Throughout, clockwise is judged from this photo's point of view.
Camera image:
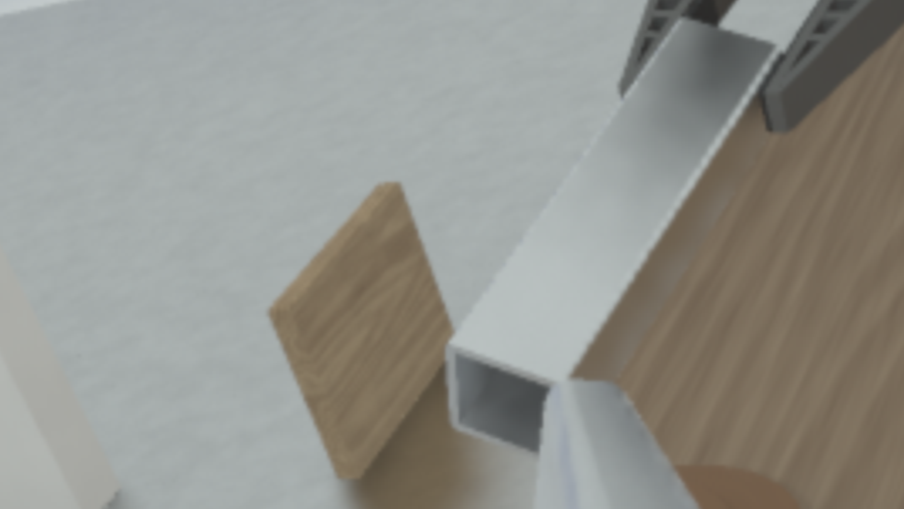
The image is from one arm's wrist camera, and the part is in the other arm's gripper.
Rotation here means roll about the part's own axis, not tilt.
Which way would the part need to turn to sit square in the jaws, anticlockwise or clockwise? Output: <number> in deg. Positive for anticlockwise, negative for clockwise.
17
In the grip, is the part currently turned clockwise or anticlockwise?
Clockwise
